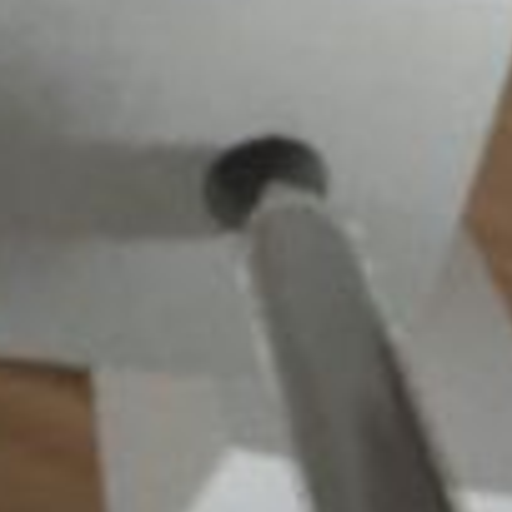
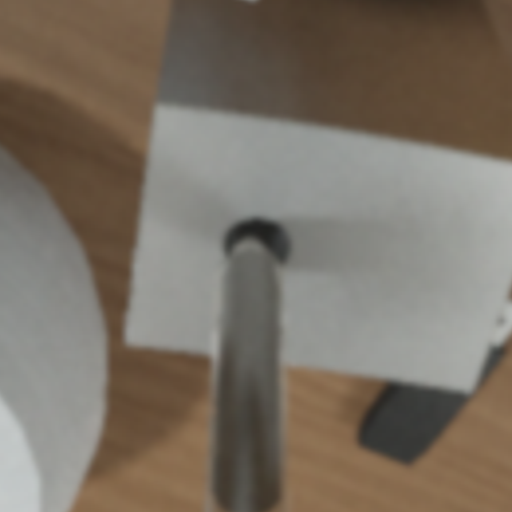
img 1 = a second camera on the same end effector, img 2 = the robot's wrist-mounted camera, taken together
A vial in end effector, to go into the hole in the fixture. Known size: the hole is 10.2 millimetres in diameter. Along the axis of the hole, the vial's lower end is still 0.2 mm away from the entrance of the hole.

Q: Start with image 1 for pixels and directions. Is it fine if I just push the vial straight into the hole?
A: No. Shift the vial 1 mm left and 1 mm towards the camera. Then guide it straight in.
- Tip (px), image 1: (278, 192)
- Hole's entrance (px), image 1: (266, 186)
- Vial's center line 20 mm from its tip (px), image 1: (326, 340)
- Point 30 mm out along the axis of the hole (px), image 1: (339, 424)
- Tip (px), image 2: (250, 244)
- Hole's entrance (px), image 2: (257, 246)
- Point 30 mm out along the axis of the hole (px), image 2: (257, 372)
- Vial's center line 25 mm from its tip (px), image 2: (249, 346)
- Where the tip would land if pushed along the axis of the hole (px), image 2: (250, 243)
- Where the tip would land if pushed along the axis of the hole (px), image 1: (278, 191)
